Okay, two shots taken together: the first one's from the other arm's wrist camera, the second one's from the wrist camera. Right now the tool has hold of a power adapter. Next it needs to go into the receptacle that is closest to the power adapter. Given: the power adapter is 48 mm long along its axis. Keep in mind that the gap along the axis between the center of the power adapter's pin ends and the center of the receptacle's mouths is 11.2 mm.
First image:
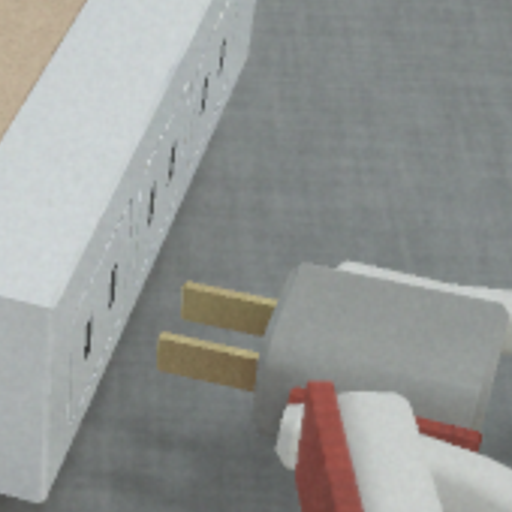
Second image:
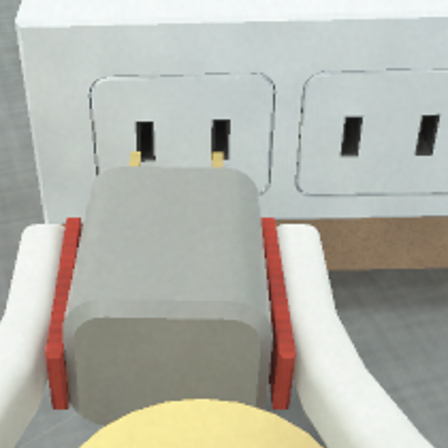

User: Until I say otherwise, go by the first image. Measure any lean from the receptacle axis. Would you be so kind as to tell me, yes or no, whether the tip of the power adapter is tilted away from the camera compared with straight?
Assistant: Yes
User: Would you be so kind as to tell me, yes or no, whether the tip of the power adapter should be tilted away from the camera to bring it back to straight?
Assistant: No
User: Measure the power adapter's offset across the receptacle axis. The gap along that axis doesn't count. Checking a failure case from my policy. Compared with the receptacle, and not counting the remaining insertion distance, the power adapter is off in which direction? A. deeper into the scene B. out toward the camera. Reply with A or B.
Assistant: B
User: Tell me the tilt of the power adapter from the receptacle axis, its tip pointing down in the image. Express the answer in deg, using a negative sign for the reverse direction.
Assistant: 1
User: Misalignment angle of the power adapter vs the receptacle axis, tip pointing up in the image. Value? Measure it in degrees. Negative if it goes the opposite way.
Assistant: -1
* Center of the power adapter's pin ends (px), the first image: (170, 324)
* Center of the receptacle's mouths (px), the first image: (100, 312)
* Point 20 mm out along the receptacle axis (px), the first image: (227, 342)
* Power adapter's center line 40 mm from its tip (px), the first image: (437, 383)
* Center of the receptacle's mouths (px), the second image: (183, 140)
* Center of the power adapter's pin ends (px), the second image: (176, 168)
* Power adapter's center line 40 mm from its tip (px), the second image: (169, 333)
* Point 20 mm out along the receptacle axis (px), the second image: (184, 209)
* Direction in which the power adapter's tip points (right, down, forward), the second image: [0.03, -0.60, 0.80]
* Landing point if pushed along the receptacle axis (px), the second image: (176, 131)
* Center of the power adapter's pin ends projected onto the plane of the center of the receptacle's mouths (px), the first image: (99, 307)
